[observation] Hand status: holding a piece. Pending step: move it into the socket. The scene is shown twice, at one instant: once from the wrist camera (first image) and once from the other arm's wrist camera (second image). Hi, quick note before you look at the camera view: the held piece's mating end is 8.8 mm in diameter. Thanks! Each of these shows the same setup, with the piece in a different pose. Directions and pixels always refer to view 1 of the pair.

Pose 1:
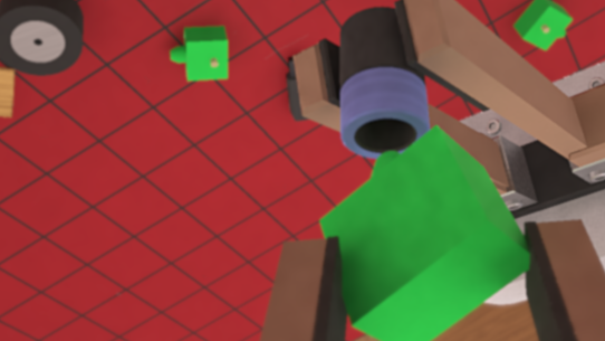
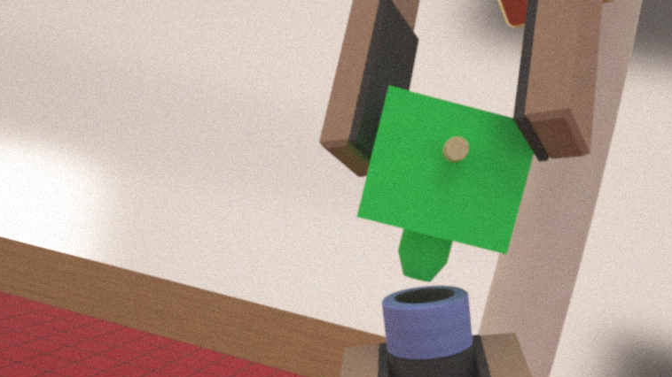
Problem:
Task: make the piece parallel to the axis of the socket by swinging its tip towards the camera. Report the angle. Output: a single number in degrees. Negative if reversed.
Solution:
15
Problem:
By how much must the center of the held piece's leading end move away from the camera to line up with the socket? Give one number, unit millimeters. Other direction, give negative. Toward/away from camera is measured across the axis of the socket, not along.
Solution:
-2
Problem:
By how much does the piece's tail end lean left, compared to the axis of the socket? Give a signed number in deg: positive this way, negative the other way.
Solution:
-14
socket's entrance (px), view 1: (385, 136)
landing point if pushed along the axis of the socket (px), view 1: (387, 143)
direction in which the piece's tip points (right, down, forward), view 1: [-0.27, -0.60, 0.75]

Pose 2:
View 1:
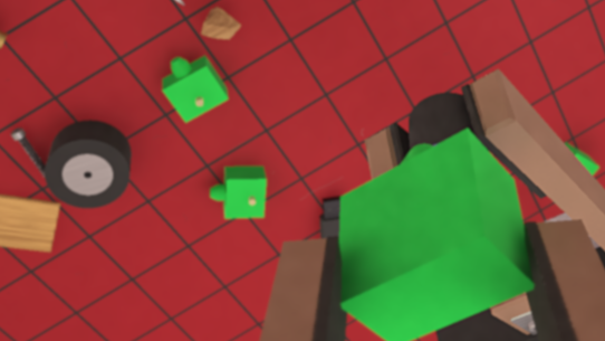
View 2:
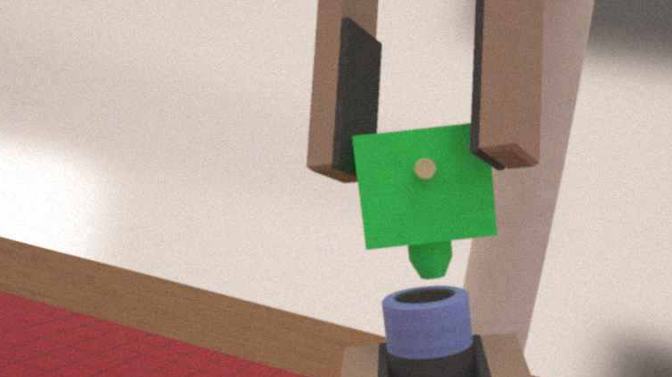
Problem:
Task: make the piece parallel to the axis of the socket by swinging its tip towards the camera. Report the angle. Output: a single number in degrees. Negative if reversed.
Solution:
0
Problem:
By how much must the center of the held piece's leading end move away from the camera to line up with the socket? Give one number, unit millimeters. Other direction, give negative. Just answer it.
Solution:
14
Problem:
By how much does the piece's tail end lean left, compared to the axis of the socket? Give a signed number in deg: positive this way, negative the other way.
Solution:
0
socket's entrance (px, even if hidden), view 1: (456, 204)
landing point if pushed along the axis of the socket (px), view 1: (423, 153)
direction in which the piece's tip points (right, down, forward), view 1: [-0.01, -0.66, 0.75]

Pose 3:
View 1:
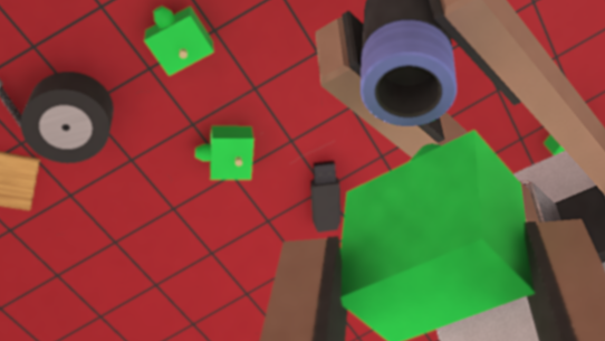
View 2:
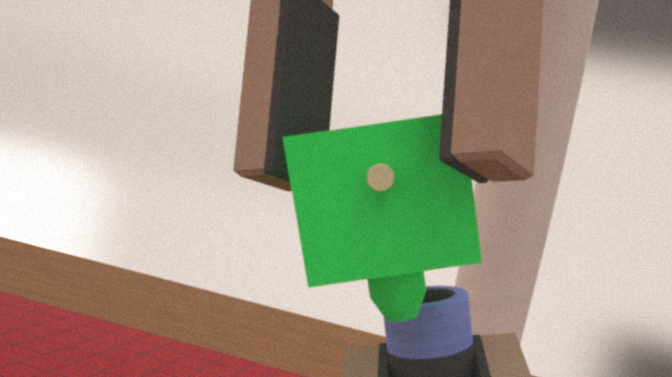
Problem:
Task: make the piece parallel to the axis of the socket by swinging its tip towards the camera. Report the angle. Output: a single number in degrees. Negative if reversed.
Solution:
0
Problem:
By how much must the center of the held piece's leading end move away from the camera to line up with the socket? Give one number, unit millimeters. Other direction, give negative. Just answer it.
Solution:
-14
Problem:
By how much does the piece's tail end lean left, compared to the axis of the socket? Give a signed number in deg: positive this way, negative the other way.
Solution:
2
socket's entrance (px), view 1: (408, 92)
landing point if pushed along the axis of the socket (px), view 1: (432, 152)
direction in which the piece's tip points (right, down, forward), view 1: [0.05, -0.66, 0.75]
